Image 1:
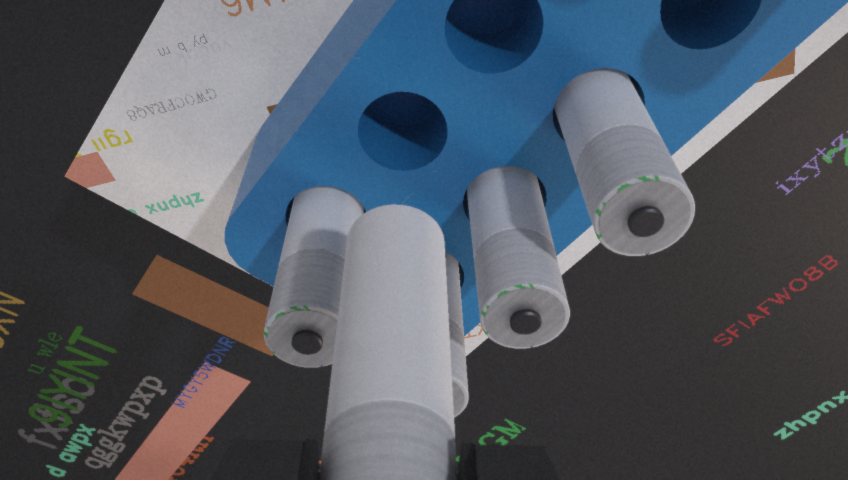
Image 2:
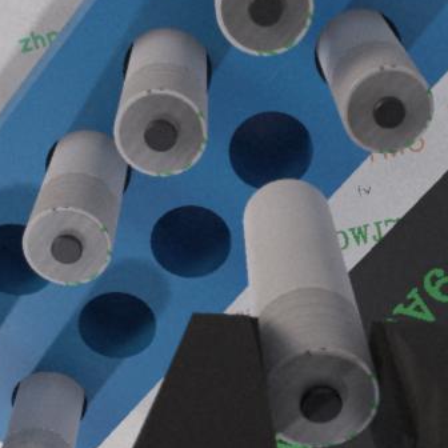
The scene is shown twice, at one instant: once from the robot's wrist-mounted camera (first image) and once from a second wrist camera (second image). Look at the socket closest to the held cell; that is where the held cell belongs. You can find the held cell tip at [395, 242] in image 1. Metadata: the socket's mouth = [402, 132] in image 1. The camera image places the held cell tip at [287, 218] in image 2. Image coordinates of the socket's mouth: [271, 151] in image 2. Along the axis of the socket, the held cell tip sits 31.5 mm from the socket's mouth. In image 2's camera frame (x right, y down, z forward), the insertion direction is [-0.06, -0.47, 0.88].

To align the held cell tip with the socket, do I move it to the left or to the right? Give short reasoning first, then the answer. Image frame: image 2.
Leading end at [287, 218], socket at [271, 151]
Gap along the axis ≈ 31.5 mm
Pushed straight in, it lands at [274, 148]
Its miss has a component of 4.0 px to the right
Scale that way ≈ 5.21 px/mm
Offset = 4.0 / 5.21 = 0.8 mm
Answer: left
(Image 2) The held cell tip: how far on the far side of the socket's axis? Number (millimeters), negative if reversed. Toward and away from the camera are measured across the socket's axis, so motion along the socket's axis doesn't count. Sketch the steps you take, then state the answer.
Image 2: leading end at [287, 218], socket at [271, 151]
Image 1: leading end at [395, 242], socket at [402, 132]
Let g be the gap along the axis, d the offset away from image 2's camera, and s the offset to the right in image 2
s ≈ 0.8 mm
In image 2 it looks 11.1 mm out along the axis: 0.37 g + 0.93 d - 0.01 s = 11.1
In image 1 it looks 16.1 mm out along the axis: 0.49 g - 0.85 d + 0.21 s = 16.1
Solving: g = 31.5 mm, d = -0.6 mm
Answer: -0.6
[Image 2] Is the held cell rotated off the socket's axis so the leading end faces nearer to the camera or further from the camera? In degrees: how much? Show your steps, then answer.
If it were straight, the held cell would be seen about 26° from end-on
It's seen about 26° from end-on
Its back end leans 26 - 26 = 0°
Answer: 0 degrees
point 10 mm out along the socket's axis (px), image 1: [402, 161]
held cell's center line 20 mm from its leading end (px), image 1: [392, 340]
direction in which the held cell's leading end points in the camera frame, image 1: [-0.01, -0.61, 0.79]
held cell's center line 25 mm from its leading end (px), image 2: [301, 294]
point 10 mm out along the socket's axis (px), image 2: [274, 171]
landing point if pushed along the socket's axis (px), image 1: [399, 136]
